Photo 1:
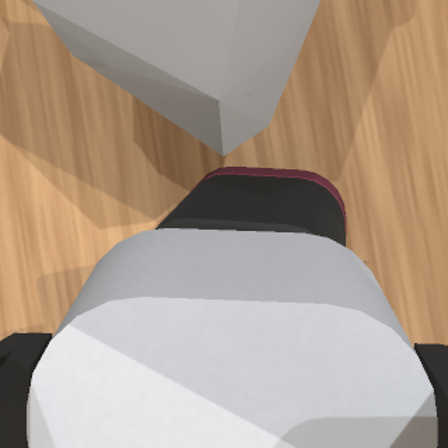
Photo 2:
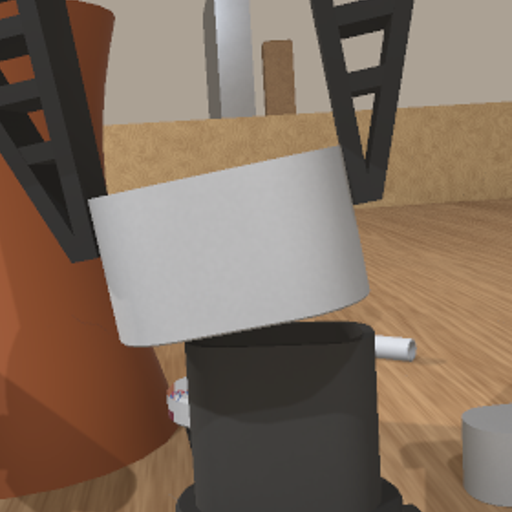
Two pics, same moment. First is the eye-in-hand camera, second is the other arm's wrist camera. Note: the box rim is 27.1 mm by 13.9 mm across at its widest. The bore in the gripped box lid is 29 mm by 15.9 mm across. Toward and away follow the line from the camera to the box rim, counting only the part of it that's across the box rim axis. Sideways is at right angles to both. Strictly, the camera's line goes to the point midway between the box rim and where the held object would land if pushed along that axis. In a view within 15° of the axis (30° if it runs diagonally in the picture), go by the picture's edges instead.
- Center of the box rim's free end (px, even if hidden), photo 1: [204, 362]
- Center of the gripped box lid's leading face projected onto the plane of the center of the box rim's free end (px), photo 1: [238, 307]
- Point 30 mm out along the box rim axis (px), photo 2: [266, 122]
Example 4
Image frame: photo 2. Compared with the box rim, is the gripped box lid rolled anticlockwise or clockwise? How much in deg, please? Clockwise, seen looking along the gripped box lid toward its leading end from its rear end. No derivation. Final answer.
1 degree clockwise
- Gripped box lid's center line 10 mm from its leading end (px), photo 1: [231, 368]
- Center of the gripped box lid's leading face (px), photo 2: [245, 315]
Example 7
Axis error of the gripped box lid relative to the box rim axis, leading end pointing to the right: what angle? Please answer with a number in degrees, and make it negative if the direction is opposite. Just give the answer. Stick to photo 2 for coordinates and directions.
9
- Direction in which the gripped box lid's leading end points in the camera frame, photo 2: [0.21, 0.97, 0.08]
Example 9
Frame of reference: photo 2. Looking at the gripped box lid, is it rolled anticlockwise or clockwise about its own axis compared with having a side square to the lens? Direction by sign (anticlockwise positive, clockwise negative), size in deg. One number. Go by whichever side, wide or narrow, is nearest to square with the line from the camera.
-9
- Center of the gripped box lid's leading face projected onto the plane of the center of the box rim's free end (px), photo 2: [247, 346]
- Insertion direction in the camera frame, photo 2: [0.06, 0.99, 0.11]
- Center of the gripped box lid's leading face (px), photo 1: [232, 323]
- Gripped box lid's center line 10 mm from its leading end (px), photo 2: [229, 242]
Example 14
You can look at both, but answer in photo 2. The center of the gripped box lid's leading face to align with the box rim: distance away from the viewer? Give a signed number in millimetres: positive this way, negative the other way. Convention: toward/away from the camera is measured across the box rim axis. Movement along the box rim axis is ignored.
6.5
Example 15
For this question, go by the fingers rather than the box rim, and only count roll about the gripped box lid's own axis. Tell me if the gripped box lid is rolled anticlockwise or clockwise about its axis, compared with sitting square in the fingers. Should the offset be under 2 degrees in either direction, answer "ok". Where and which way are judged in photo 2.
ok
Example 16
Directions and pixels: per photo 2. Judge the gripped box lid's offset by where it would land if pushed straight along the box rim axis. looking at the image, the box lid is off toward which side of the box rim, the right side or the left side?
the left side
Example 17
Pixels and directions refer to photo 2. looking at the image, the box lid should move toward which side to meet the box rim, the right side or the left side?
the right side
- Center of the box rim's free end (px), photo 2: [278, 333]
